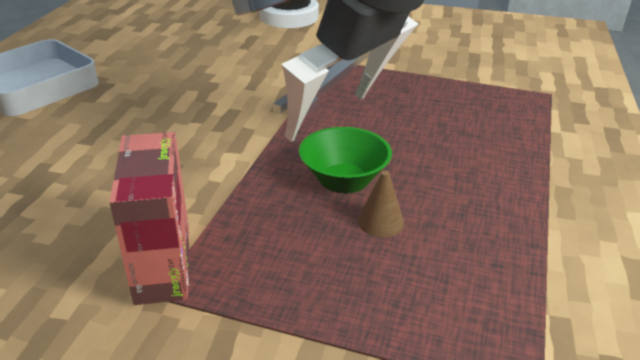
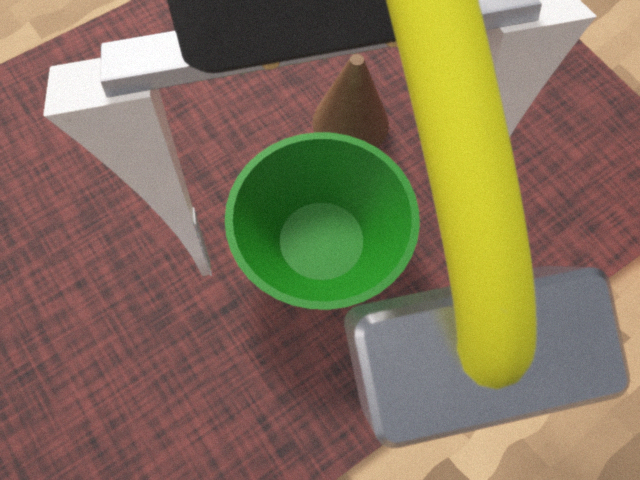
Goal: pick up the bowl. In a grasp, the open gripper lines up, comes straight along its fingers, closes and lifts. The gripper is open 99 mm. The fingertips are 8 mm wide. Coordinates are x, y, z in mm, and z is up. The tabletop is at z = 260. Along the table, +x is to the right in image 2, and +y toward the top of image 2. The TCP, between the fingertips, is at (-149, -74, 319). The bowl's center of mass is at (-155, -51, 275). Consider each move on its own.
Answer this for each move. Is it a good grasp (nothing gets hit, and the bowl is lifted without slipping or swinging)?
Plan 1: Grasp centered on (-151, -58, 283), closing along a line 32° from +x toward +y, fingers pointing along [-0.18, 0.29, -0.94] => Yes
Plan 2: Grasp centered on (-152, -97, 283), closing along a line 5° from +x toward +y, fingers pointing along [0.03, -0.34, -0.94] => No
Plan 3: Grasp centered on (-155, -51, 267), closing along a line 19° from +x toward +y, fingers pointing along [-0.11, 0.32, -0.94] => Yes
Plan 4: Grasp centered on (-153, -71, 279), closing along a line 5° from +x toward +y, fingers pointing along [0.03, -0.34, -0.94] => Yes
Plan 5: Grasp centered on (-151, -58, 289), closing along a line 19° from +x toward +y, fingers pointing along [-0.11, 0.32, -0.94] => Yes
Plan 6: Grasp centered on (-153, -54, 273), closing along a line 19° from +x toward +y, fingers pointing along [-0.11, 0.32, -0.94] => Yes
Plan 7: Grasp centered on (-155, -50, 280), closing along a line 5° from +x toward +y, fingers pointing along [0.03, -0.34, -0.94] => Yes
